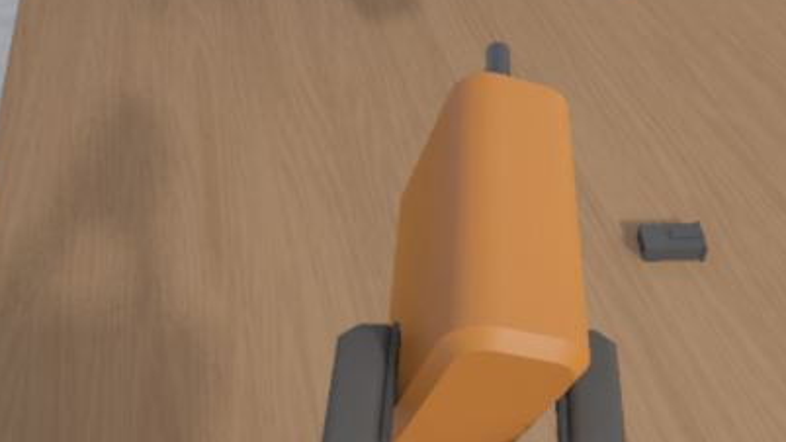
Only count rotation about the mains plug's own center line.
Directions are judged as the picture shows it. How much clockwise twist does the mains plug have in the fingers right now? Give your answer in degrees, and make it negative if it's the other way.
19
